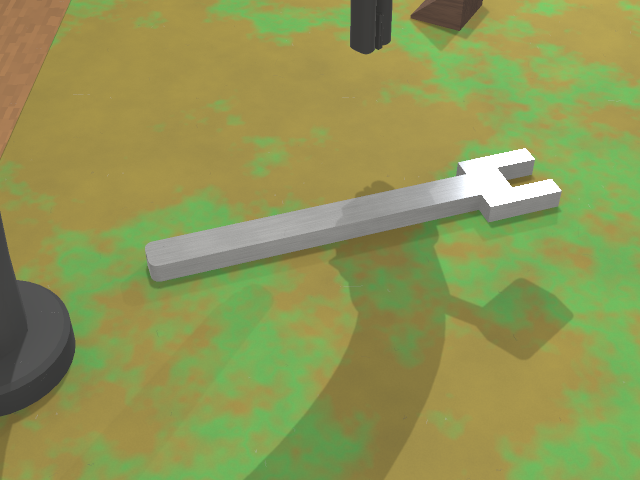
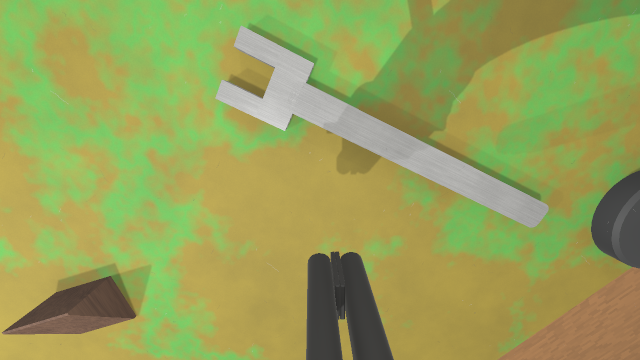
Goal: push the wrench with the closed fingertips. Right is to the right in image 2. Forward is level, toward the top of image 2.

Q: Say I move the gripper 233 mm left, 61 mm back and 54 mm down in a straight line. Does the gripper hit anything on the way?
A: No
